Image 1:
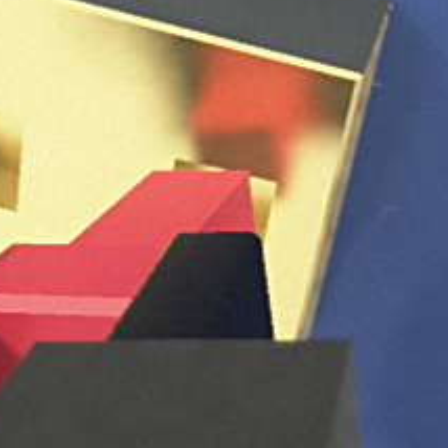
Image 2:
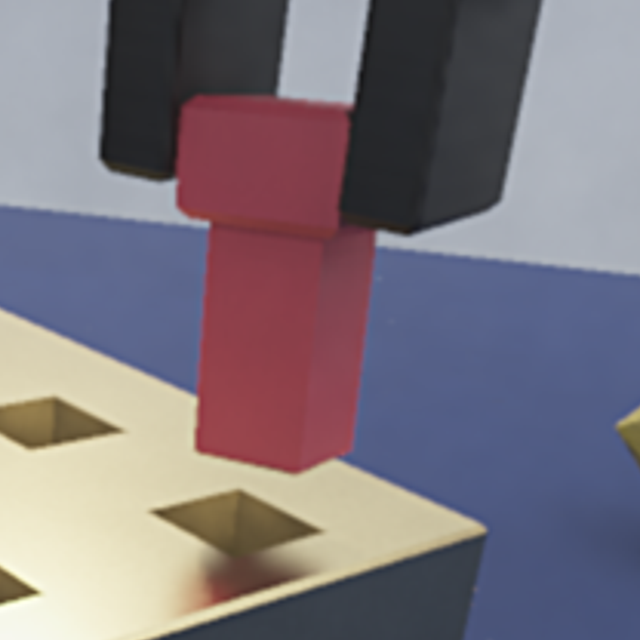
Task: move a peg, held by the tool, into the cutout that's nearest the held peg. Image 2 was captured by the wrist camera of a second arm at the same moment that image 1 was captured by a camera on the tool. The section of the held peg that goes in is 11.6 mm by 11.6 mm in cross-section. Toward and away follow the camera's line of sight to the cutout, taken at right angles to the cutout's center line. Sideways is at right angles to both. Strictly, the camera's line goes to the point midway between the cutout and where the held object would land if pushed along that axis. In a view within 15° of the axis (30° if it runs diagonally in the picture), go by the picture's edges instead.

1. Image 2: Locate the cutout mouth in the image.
(236, 521)

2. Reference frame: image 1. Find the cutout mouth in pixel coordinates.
(217, 214)

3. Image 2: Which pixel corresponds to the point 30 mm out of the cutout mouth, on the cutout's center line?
(276, 210)

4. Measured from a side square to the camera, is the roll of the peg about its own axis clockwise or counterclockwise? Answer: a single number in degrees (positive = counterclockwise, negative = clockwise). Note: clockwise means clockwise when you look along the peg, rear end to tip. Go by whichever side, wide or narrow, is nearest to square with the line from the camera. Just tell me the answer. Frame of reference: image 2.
-27

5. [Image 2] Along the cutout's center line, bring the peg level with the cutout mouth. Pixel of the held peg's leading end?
(264, 514)

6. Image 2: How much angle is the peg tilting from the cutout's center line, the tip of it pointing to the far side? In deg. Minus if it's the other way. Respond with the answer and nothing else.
-5

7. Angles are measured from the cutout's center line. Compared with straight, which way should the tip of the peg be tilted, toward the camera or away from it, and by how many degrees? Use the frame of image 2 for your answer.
Away from the camera, 5°

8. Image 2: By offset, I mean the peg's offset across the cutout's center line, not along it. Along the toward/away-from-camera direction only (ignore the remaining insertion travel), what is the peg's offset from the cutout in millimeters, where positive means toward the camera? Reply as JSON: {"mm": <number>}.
{"mm": -2.7}

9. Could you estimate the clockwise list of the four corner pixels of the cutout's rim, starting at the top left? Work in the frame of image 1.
(174, 157), (276, 183), (258, 268), (161, 244)

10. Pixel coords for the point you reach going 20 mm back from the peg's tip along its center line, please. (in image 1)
(127, 307)

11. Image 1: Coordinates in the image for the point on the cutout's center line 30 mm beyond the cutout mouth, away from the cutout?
(123, 372)

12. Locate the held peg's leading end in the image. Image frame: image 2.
(273, 453)

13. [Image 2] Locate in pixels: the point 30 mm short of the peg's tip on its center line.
(304, 128)

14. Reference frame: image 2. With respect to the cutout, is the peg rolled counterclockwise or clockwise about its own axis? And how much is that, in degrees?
Counterclockwise, 17 deg

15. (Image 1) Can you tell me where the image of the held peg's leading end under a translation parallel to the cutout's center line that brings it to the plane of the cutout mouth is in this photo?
(223, 189)

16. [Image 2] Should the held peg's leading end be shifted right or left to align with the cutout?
Left

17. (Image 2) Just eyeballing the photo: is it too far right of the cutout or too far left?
It's too far right.

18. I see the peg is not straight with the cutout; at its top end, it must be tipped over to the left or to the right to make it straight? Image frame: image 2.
It must be tipped to the right.

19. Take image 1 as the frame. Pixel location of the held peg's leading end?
(207, 214)
